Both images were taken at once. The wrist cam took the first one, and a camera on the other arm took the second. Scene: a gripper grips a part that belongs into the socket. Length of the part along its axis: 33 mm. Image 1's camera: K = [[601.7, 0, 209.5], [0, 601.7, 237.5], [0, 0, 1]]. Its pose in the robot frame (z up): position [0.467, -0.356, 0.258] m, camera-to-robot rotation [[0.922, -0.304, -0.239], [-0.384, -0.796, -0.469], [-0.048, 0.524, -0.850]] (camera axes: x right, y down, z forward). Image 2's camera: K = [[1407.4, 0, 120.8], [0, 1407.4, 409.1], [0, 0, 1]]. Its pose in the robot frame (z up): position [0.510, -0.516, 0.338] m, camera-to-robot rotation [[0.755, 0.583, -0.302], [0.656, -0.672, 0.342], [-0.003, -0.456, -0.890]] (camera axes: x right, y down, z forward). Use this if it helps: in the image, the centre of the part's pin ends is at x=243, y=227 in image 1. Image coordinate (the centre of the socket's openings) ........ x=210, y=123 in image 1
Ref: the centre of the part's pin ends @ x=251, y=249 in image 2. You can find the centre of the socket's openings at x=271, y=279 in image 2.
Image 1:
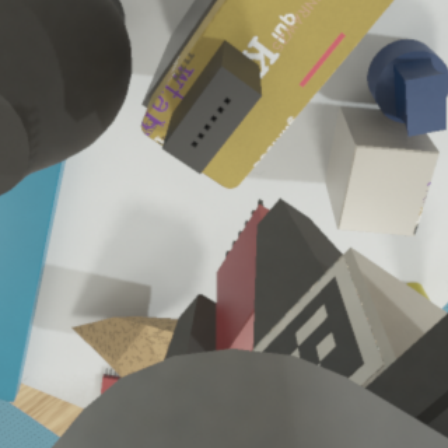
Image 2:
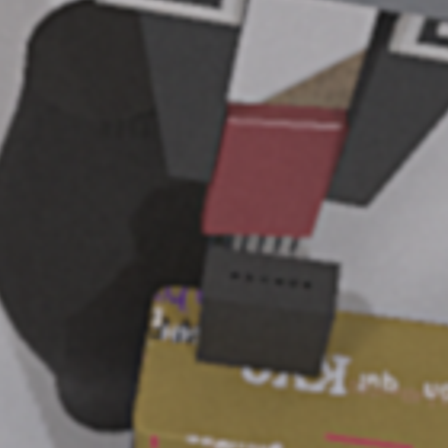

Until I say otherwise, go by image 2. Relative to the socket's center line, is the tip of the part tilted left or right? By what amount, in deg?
left, 4°
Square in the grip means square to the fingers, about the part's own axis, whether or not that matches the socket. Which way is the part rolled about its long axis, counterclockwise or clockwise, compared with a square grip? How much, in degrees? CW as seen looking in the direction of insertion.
counterclockwise, 8°
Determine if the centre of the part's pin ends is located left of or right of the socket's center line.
left
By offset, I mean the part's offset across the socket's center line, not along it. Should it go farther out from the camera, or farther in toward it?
Farther out from the camera, 13 mm.
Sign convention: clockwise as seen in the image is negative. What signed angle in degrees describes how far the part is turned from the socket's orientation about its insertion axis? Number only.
8
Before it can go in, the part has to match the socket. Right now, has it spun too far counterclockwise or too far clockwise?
counterclockwise
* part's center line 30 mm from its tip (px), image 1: x=252, y=318
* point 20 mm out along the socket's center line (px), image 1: x=205, y=160
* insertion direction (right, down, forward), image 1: [0.05, -0.52, 0.85]
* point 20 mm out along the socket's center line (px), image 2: x=282, y=213
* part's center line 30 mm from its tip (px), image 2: x=284, y=127
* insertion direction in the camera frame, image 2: [0.00, 0.46, 0.89]
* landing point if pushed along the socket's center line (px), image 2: x=238, y=338
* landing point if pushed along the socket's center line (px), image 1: x=243, y=167
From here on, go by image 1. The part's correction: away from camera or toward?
Toward the camera.
